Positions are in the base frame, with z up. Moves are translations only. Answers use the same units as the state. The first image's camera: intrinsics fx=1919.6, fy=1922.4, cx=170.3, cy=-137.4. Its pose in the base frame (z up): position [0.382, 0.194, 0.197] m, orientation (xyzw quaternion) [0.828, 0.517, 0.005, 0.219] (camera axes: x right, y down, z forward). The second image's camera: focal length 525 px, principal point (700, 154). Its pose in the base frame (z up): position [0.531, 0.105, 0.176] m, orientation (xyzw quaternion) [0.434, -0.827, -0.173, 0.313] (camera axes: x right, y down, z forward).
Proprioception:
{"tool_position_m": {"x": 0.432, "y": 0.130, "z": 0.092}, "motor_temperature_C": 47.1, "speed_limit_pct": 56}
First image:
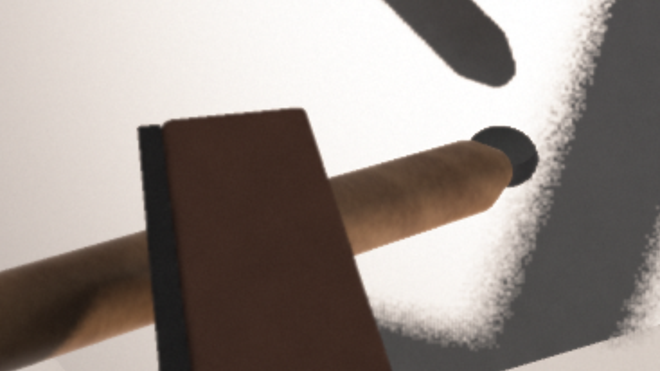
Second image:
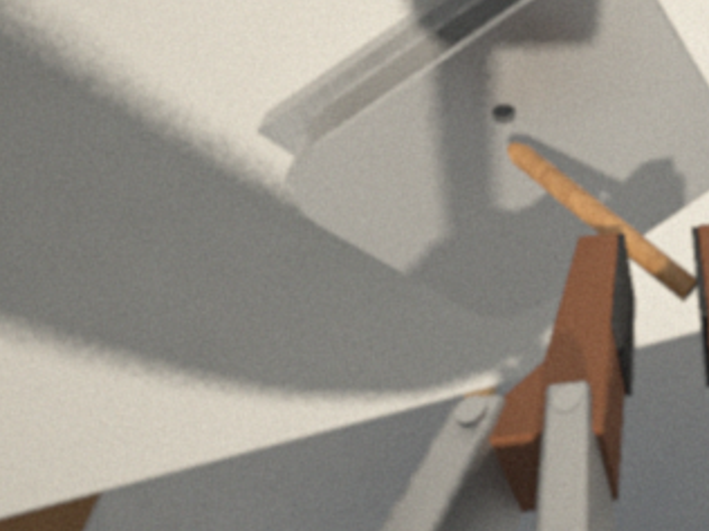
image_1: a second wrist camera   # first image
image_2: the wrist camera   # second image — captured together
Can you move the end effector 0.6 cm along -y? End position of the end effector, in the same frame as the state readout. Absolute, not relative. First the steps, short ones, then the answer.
Now at {"x": 0.432, "y": 0.130, "z": 0.092}
Move by {"x": 0.000, "y": -0.006, "z": 0.000}
x: 0.432 + 0.000 = 0.432
y: 0.130 - 0.006 = 0.124
z: 0.092 + 0.000 = 0.092
Answer: {"x": 0.432, "y": 0.124, "z": 0.092}
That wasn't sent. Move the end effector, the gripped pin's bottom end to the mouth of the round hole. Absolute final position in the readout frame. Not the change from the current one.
{"x": 0.436, "y": 0.128, "z": 0.082}
